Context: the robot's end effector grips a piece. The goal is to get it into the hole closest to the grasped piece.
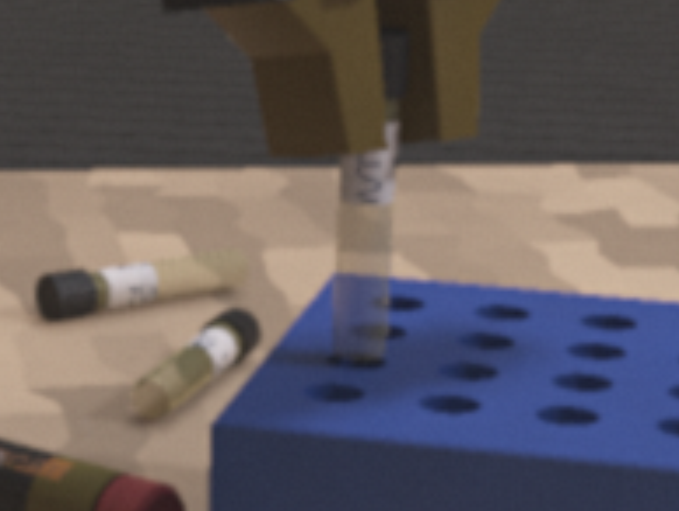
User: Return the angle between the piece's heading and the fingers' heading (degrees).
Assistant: 12

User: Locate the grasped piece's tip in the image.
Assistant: (357, 353)

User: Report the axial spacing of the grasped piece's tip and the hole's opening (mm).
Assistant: 1.2

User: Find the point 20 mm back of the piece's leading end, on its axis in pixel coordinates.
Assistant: (364, 227)

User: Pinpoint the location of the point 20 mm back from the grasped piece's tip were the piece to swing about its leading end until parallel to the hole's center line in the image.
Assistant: (364, 228)

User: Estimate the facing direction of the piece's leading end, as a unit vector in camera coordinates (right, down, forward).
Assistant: [-0.02, 0.93, 0.37]

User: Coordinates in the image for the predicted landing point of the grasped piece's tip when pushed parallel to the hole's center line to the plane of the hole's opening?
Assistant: (357, 361)

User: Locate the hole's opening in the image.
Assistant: (356, 361)

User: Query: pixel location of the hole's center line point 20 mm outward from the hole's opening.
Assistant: (363, 235)

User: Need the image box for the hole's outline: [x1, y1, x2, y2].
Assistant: [326, 352, 386, 369]

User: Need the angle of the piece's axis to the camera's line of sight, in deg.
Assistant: 74

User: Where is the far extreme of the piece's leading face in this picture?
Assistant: (358, 347)

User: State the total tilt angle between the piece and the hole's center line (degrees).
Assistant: 1
